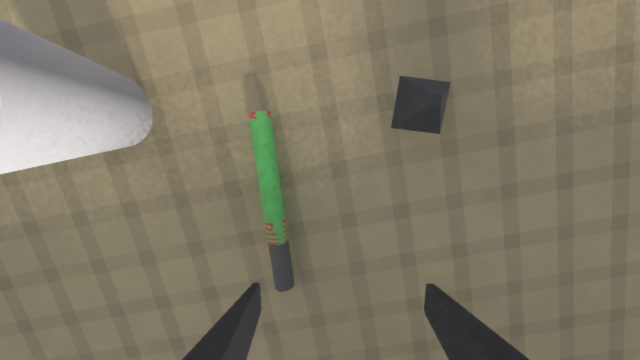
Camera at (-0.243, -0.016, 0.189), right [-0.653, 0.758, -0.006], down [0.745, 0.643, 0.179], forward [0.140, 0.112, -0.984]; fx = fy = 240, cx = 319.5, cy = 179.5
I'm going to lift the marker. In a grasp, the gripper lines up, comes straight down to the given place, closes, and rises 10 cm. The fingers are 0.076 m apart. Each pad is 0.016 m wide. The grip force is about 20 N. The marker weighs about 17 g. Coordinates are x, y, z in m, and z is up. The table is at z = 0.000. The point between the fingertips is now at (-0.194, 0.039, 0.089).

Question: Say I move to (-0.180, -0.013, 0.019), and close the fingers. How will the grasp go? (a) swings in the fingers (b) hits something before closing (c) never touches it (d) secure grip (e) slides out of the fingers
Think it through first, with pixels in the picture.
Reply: Open fingertips: (216, 205) and (319, 205)
Their height above the table: 0.019 m
Way in: clear.
Between the pads: nothing. They close 0.003 m short of it.
Answer: c
